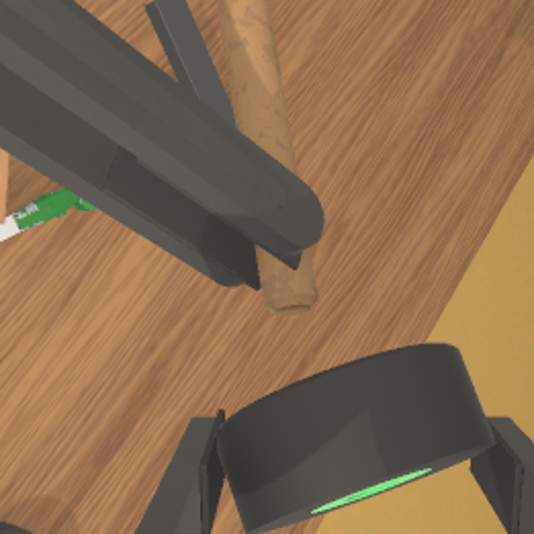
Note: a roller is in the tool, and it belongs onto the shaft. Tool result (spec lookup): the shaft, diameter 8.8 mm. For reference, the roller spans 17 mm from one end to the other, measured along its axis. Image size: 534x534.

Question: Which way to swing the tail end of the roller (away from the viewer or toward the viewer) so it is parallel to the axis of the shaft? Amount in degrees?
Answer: 1° away
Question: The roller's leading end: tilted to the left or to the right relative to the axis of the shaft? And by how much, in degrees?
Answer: 10° left
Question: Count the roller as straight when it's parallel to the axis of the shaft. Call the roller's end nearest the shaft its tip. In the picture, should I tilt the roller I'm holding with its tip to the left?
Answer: No
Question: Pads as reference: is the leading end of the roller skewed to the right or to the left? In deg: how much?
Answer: 19° left
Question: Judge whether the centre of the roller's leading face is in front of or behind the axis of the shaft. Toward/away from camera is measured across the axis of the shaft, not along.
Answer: behind
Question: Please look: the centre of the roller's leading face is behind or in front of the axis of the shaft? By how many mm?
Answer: 4.4 mm behind
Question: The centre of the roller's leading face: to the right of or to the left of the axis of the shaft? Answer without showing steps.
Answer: right
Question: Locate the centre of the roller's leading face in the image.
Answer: (335, 393)
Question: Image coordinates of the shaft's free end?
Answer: (292, 310)
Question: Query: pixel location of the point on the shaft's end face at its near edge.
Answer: (291, 305)
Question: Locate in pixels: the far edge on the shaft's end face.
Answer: (293, 315)
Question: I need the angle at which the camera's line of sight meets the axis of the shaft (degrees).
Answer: 74
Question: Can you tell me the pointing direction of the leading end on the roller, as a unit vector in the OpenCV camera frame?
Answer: [-0.34, -0.93, 0.16]
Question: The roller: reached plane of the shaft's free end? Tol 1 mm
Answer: no
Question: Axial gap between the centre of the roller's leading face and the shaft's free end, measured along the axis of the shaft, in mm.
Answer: 13.7 mm
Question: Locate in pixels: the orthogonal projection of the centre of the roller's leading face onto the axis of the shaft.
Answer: (306, 394)
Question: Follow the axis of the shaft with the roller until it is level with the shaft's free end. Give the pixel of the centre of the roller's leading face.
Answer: (322, 312)
